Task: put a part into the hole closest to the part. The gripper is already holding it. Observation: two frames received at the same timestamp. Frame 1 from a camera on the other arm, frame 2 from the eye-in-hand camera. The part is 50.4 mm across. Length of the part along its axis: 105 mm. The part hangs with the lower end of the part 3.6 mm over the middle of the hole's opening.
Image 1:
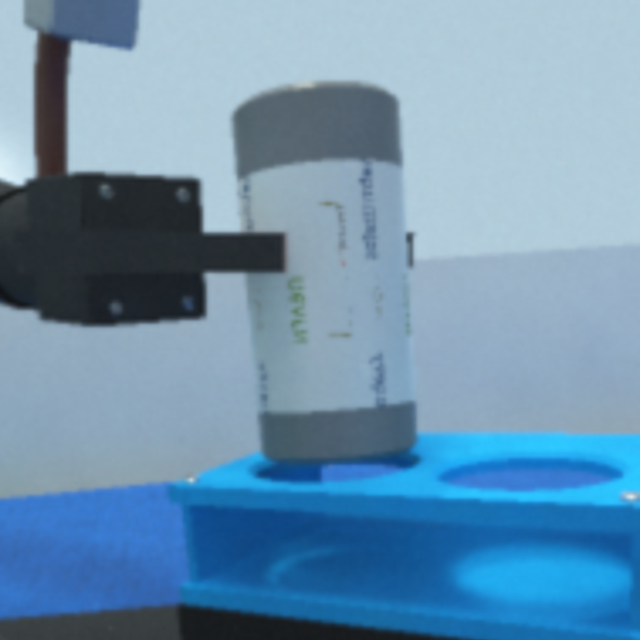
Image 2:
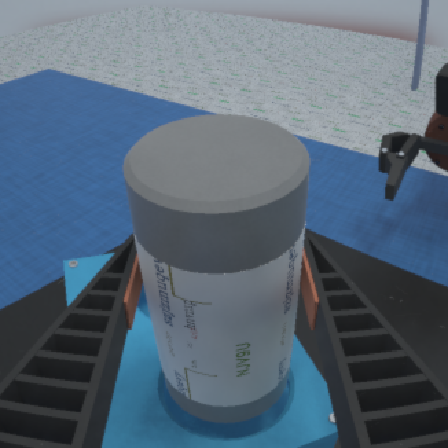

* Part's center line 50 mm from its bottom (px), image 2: (222, 293)
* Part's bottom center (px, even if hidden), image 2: (226, 372)
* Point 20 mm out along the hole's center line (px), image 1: (329, 402)
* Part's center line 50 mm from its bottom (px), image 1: (328, 295)
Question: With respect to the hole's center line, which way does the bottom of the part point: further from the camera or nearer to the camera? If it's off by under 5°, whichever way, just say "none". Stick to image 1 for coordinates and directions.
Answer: none
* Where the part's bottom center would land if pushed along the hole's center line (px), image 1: (340, 464)
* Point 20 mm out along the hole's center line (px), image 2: (226, 354)
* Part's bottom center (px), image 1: (339, 453)
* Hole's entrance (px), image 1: (334, 463)
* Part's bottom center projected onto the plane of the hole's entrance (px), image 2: (226, 377)
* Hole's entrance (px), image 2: (226, 382)
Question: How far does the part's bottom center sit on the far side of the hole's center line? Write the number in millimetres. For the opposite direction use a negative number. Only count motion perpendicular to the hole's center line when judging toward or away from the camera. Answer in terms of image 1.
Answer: -2.1
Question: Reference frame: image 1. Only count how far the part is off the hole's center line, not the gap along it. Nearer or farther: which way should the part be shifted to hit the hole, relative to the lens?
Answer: Farther
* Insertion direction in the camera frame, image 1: [0.07, 0.97, 0.25]
